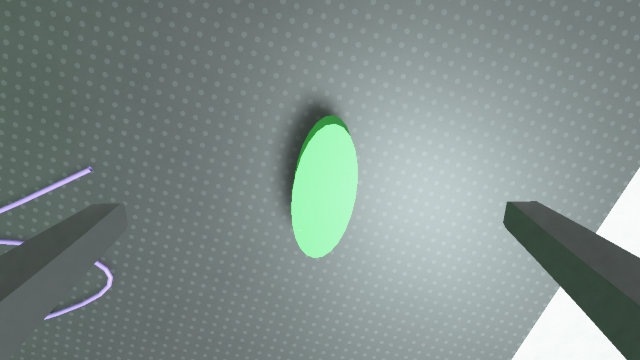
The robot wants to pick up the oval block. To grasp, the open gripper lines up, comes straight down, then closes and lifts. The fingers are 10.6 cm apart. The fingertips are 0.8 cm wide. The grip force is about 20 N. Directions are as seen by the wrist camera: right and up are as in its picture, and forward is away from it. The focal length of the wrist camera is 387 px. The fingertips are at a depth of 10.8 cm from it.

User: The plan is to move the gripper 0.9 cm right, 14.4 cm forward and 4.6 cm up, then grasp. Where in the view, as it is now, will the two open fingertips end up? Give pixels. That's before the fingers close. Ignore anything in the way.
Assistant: (250, 124) and (412, 123)

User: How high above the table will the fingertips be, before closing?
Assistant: 1.3 cm

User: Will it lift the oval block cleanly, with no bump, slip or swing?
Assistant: No.
